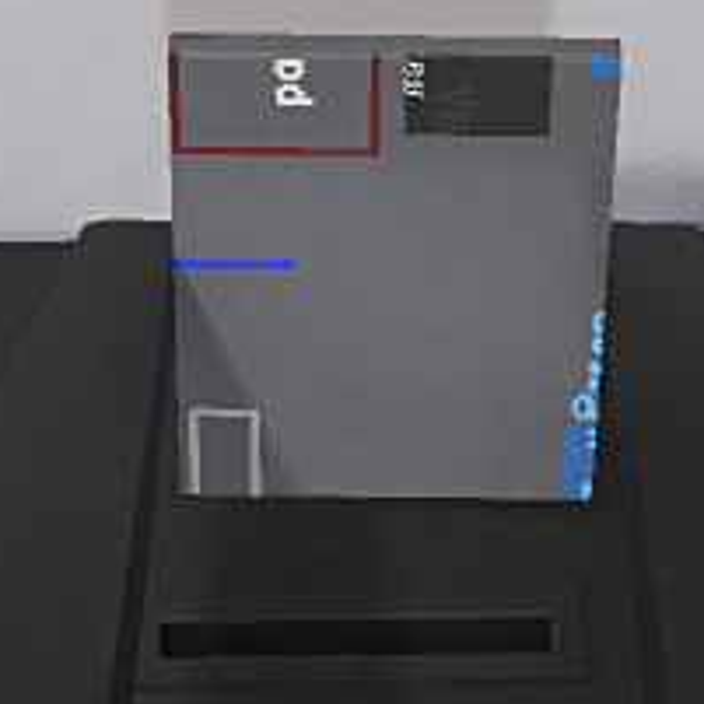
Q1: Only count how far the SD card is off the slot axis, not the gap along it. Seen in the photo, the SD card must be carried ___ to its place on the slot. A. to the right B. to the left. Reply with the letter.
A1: B

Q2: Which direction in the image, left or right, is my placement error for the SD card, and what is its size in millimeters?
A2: Right, 2 mm

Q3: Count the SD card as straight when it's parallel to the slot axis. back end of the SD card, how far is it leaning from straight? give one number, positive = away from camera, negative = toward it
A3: +12.6°

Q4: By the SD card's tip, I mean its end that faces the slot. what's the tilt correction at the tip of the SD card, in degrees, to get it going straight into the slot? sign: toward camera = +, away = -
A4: -12.6°
